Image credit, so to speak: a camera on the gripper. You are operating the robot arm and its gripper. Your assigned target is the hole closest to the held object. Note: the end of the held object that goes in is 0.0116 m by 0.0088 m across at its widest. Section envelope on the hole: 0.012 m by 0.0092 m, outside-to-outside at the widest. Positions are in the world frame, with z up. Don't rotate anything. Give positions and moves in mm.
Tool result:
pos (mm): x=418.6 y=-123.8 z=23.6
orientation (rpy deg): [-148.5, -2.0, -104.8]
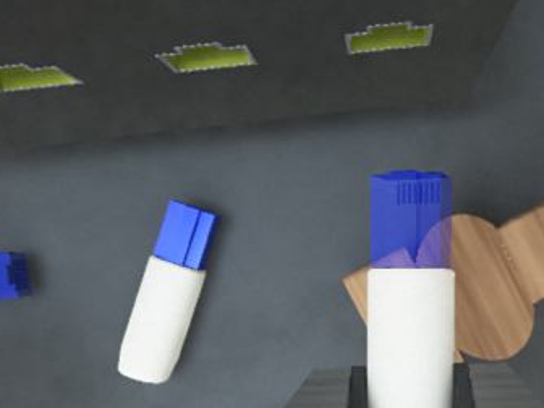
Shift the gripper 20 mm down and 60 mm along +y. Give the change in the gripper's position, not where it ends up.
x=0.0 y=60.0 z=-20.0
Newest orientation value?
[-148.5, -2.0, -104.8]
